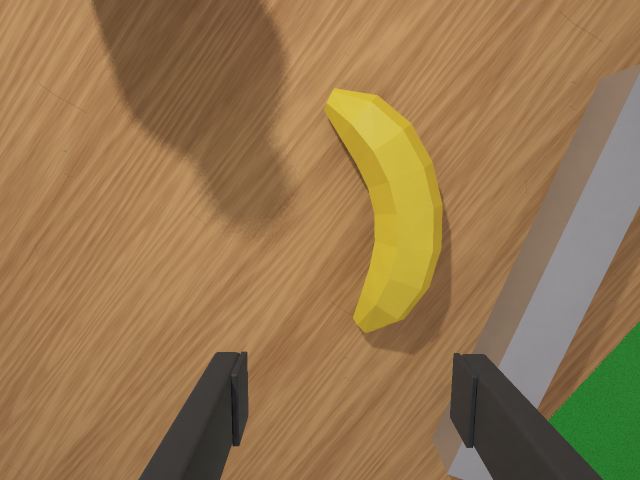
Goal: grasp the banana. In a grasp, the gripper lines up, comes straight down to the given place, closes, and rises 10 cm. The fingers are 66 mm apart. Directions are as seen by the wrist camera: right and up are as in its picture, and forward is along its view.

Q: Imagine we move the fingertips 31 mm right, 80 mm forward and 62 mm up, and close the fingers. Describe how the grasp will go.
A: It's held firmly, and lifts cleanly.

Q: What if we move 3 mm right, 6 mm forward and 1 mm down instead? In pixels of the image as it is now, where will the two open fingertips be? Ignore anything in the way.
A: (260, 381) and (454, 382)

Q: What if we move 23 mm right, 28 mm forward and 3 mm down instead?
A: (320, 365) and (488, 366)

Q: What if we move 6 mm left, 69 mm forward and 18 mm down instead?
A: (260, 369) and (393, 370)

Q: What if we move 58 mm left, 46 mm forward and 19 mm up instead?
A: (133, 302) and (284, 303)

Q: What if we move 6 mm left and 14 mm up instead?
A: (229, 340) and (432, 342)

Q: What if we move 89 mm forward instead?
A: (277, 325) and (398, 326)

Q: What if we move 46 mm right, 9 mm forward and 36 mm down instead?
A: (386, 477) and (575, 479)
